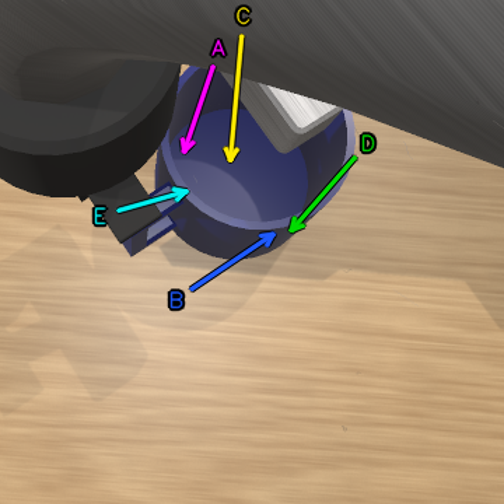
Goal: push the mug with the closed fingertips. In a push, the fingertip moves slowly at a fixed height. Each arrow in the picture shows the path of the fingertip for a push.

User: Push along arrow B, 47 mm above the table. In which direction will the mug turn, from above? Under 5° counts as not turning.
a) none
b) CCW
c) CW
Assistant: b
